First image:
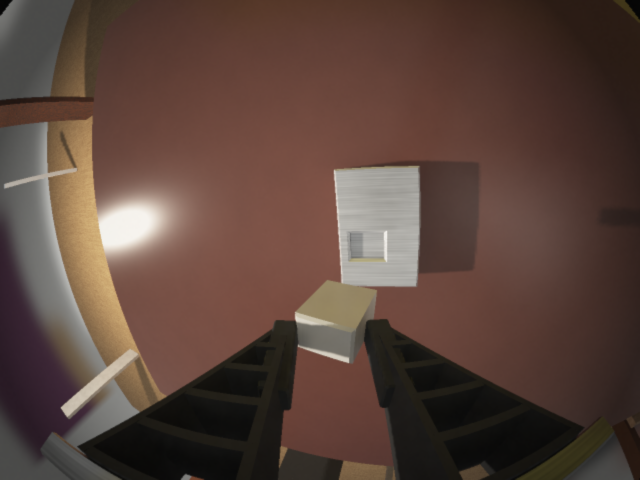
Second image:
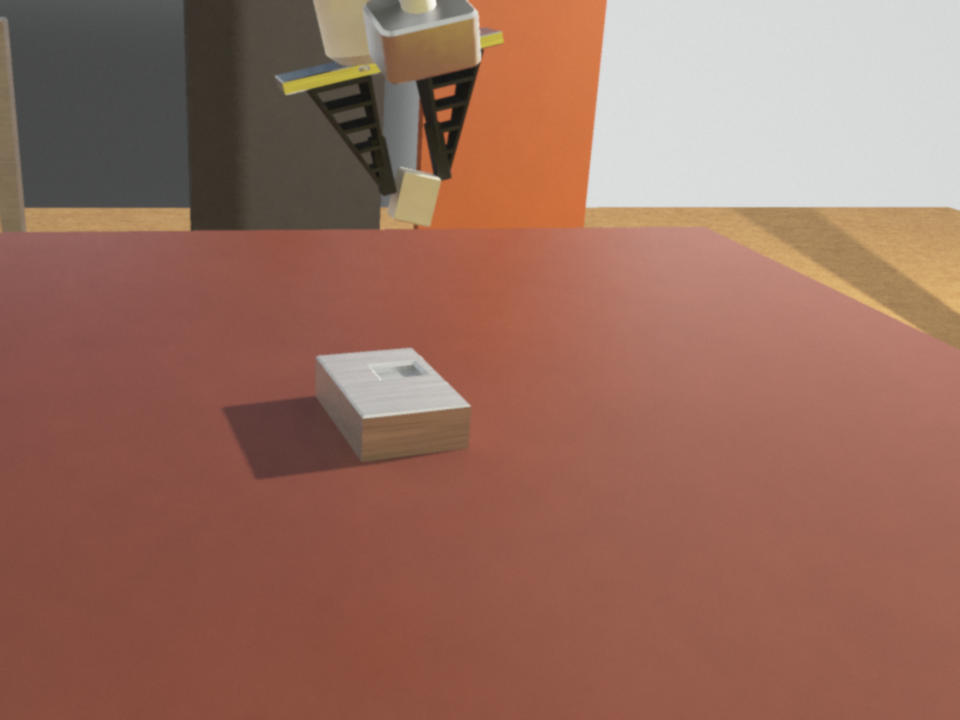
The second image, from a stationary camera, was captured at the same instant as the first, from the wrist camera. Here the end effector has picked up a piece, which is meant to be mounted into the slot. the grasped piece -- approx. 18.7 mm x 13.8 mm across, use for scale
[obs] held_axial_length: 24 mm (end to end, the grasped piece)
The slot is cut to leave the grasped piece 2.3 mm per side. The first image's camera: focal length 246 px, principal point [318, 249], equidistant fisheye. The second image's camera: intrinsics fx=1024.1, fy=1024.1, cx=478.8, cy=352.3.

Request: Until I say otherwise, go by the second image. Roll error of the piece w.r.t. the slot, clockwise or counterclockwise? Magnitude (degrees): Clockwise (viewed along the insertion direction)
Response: Clockwise, 5°
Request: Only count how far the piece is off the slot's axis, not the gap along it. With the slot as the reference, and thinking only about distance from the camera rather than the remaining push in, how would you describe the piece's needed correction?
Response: Further from the camera
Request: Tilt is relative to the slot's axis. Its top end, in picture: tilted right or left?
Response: right
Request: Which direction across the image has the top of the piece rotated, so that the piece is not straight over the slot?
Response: Right
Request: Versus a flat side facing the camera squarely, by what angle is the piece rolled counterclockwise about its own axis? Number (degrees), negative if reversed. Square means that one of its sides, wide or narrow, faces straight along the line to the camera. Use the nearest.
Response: +17
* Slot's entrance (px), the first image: [367, 246]
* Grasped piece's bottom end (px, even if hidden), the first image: [351, 300]
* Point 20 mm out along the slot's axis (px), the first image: [364, 257]
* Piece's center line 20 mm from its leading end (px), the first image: [328, 332]
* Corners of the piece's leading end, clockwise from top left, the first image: [330, 281], [374, 290], [371, 318], [330, 308]
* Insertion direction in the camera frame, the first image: [0.25, -0.32, 0.91]
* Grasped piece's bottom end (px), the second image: [408, 221]
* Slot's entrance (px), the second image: [398, 369]
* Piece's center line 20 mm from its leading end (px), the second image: [417, 181]
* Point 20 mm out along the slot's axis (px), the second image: [399, 333]
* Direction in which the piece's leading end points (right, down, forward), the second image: [-0.25, 0.94, 0.25]
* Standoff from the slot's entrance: 80 mm
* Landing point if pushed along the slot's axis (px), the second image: [401, 373]
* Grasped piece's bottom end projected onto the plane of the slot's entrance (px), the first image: [366, 239]
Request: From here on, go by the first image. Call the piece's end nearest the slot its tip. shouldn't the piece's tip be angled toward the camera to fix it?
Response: no
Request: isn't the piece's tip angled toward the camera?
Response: yes
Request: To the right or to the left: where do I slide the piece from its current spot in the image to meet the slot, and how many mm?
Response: To the right, 1 mm
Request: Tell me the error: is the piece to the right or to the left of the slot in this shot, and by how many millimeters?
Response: To the left, 1 millimeter
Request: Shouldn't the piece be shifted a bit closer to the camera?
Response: No
